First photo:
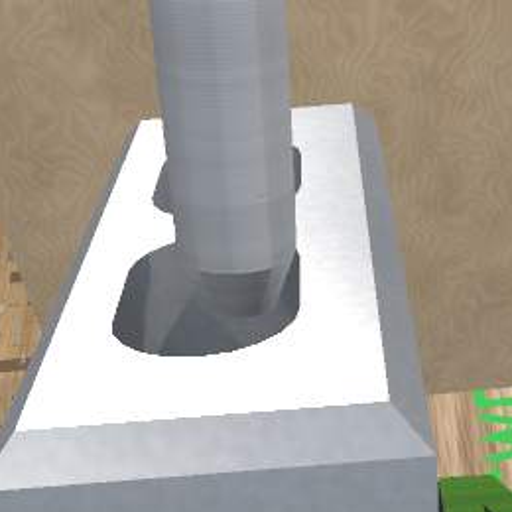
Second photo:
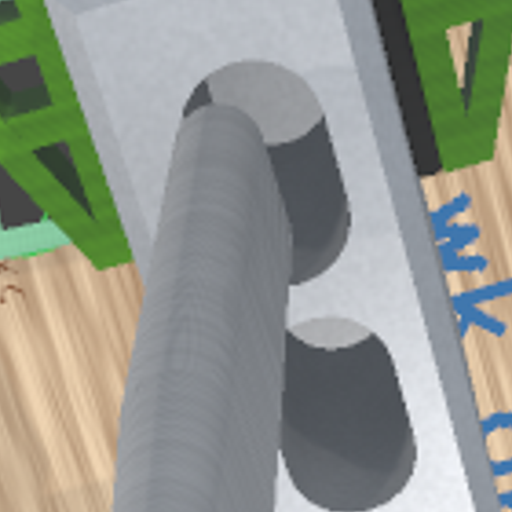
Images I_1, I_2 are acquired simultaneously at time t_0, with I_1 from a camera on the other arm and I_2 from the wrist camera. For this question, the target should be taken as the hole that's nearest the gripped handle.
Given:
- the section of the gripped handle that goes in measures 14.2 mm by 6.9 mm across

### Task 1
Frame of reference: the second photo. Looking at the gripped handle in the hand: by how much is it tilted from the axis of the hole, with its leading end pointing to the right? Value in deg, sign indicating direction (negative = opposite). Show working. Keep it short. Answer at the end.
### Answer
Leading end at (236, 174)
50 mm back along its center line: (198, 474)
If it were straight, that would be at (242, 464)
The difference has a component of 44.9 px to the left
At about 16.75 px/mm, that's 44.9 / 16.75 = 2.7 mm
Its tail end leans asin(2.7 / 50) = 3° that way, so its leading end points to the right
So: 3
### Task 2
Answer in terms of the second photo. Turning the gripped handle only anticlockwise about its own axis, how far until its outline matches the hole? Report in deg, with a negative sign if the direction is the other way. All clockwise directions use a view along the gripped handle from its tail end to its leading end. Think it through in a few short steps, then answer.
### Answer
Across its leading end, its midline runs from (211, 181) to (261, 167)
Matched to the hole, that would run from (211, 180) to (261, 167)
So it's rolled about 1° anticlockwise
So: -1
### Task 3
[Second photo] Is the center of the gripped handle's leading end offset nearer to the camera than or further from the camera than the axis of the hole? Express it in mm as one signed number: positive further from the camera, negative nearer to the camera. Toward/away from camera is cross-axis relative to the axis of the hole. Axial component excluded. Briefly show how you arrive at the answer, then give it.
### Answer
The second photo: leading end at (236, 174), hole at (266, 177)
The first photo: leading end at (243, 288), hole at (210, 288)
Let g be the gap along the axis, d the offset away from the second photo's camera, and s the offset to the right in the second photo
s ≈ -2.4 mm
In the second photo it looks -0.4 mm out along the axis: 0.34 g + 0.94 d + 0.02 s = -0.4
In the first photo it looks -0.3 mm out along the axis: 0.92 g + 0.36 d + 0.15 s = -0.3
Solving: g = 0.2 mm, d = -0.5 mm
So: -0.5
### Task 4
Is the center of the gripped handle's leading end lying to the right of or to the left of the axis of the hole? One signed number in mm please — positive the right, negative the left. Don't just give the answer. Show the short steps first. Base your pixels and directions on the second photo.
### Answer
Leading end at (236, 174), hole at (266, 177)
Gap along the axis ≈ 0.3 mm
Pushed straight in, it lands at (236, 172)
Its miss has a component of 30.3 px to the left
Scale that way ≈ 12.58 px/mm
Offset = 30.3 / 12.58 = 2.4 mm
So: -2.4
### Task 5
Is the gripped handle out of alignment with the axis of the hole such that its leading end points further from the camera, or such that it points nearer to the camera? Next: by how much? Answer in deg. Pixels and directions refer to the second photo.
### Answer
1° nearer
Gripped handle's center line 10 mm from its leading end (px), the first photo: (230, 125)
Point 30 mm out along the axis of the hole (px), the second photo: (275, 331)
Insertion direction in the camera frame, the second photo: [-0.05, -0.58, 0.82]
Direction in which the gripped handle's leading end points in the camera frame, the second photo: [0.00, -0.59, 0.81]
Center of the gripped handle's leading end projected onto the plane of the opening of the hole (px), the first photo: (244, 292)
